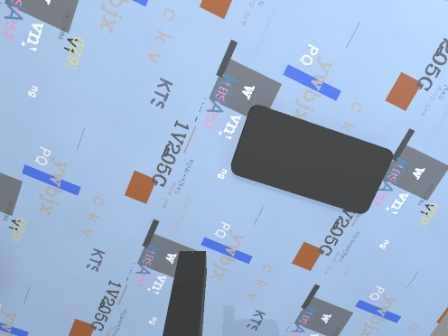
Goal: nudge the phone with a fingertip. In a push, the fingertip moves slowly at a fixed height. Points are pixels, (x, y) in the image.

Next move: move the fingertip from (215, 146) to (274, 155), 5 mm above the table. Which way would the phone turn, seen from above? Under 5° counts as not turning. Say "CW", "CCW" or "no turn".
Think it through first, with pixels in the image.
In the image, it goes mostly right.
The center of mass is at (310, 161).
The push's line passes through the center of mass.
Pushing right, through the center of mass, slides it with almost no turn.
Answer: no turn
